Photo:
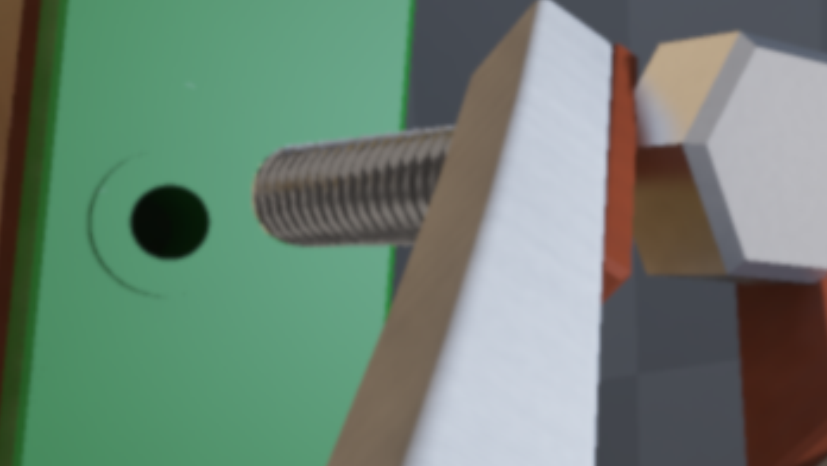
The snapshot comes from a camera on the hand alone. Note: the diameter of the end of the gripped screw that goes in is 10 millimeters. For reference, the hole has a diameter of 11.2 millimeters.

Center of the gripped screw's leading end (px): [296, 196]
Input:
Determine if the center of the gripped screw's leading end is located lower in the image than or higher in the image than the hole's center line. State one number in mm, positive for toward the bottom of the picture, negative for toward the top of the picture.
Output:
0.3
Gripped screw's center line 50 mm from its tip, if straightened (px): [458, 160]
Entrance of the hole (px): [170, 222]
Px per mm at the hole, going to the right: 7.2
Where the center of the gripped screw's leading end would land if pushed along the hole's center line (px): [169, 224]
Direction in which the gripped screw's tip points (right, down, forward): [-0.70, 0.04, 0.72]
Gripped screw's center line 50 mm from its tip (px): [638, 171]
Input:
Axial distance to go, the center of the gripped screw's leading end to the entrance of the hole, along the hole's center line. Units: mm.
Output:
Hard to tell when looking along the axis: probably 69 to 94 mm. A side view would settle it.
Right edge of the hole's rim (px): [210, 223]
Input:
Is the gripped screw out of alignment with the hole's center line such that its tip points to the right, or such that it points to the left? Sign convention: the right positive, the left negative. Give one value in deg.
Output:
-16
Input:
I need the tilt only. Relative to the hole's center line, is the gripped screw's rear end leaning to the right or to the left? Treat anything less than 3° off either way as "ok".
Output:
Right
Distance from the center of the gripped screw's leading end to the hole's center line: 0.3 mm
